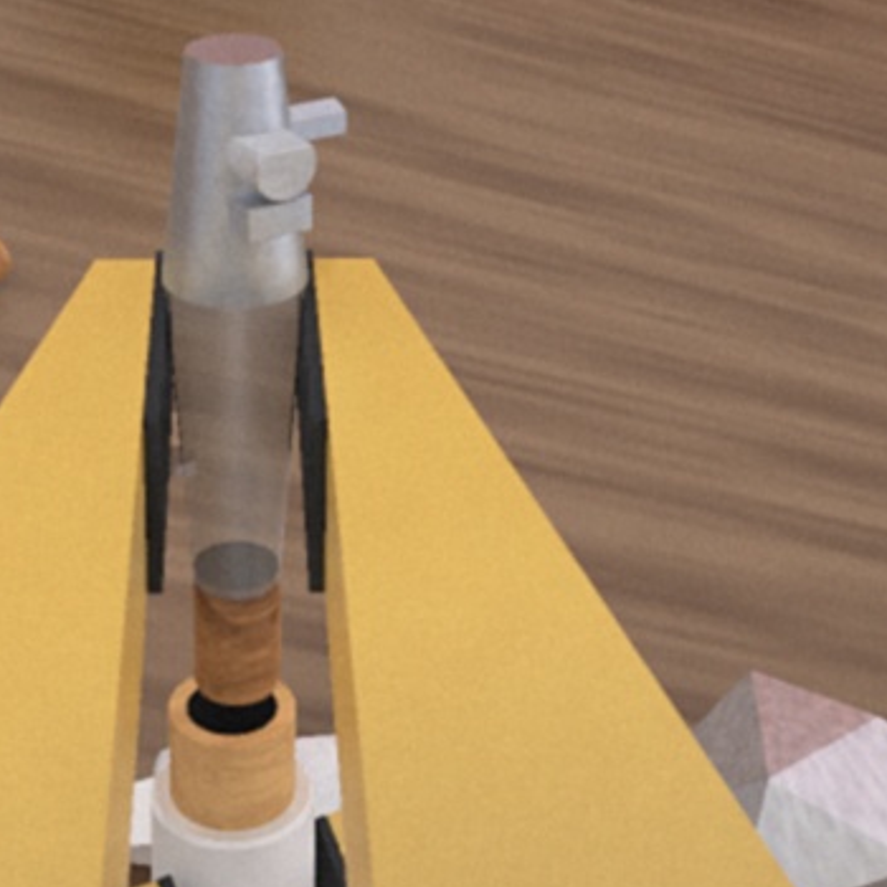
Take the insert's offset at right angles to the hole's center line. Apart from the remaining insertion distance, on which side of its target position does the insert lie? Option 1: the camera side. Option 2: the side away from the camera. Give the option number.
1

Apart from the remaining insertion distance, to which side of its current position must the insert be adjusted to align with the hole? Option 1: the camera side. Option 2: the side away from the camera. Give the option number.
2

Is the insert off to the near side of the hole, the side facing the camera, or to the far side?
near
